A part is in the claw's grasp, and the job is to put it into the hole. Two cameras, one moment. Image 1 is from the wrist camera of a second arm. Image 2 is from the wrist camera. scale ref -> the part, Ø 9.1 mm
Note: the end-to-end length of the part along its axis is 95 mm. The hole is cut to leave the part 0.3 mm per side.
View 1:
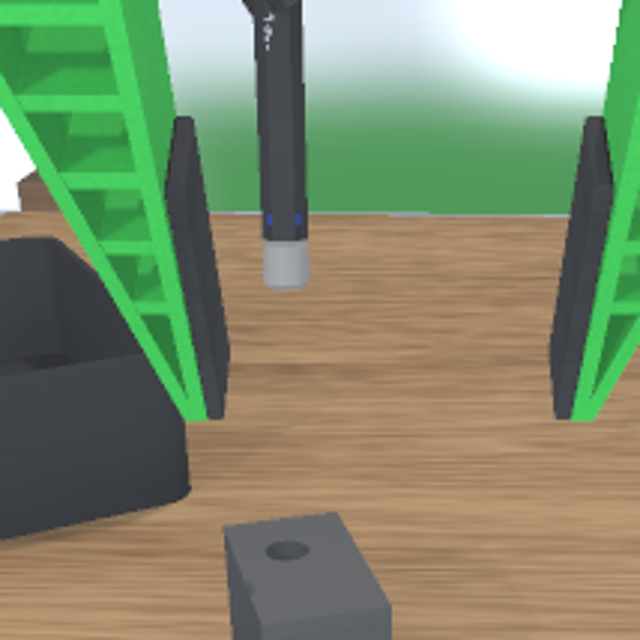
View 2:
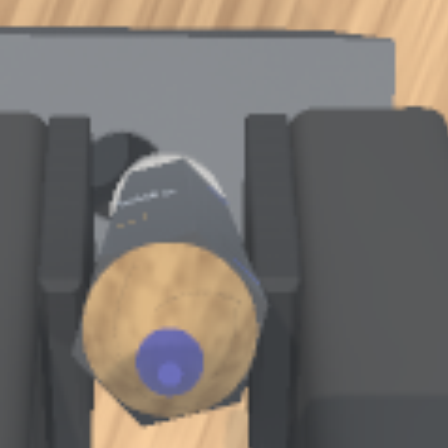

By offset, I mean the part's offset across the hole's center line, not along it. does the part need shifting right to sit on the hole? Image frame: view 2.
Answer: yes

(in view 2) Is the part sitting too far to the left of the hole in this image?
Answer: Yes

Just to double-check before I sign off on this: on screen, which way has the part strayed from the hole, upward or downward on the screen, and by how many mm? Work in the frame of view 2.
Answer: Upward, 3.1 mm

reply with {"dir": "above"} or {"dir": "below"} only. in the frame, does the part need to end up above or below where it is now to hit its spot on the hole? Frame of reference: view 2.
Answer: {"dir": "below"}

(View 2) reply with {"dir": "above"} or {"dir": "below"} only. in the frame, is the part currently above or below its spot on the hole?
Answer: {"dir": "above"}

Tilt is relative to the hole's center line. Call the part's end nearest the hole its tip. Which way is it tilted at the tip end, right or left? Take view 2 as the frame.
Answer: right

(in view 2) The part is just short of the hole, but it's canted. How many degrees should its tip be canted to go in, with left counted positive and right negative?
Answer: +7°

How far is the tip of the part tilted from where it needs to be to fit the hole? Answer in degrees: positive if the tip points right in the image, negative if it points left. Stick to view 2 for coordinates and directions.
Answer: +7°

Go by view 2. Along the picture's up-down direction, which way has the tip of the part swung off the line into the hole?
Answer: Downward

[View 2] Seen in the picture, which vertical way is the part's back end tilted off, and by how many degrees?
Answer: Up, 2°

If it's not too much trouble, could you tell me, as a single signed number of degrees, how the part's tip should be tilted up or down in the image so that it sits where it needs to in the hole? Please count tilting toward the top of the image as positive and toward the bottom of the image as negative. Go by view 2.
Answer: +2°
